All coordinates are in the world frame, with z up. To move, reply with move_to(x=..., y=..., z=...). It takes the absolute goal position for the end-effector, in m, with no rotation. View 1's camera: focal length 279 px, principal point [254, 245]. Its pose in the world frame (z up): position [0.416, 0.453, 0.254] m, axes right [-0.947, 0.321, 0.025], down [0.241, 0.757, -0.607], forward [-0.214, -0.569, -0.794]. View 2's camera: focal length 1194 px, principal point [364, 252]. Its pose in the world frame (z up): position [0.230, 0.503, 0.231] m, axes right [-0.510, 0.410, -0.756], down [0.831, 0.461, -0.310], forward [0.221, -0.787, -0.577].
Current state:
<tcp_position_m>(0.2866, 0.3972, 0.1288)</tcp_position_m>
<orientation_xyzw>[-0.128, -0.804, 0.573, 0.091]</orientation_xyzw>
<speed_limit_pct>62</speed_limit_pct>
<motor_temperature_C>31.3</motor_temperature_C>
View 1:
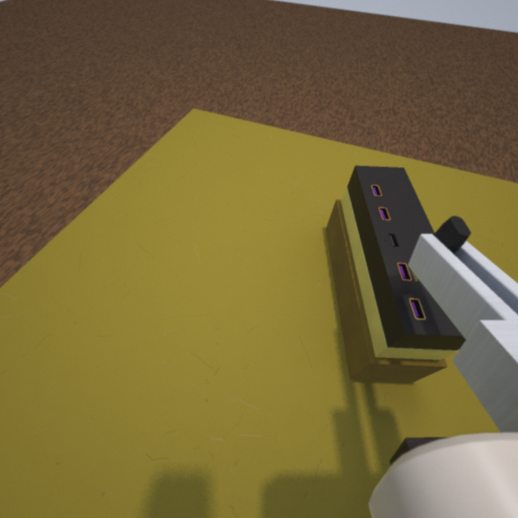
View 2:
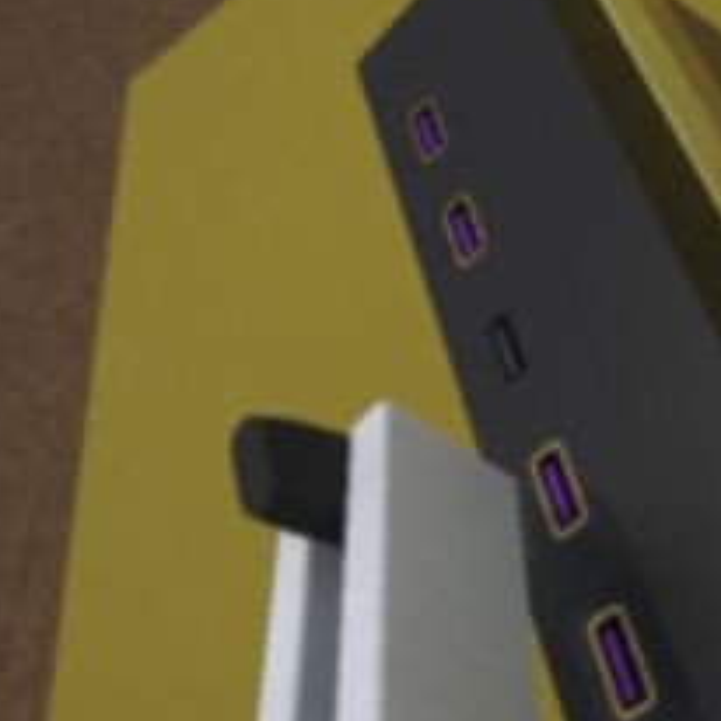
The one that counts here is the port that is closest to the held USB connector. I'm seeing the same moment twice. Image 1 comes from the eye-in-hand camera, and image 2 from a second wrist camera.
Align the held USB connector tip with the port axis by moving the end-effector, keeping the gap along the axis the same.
move_to(x=0.2824, y=0.3889, z=0.1288)
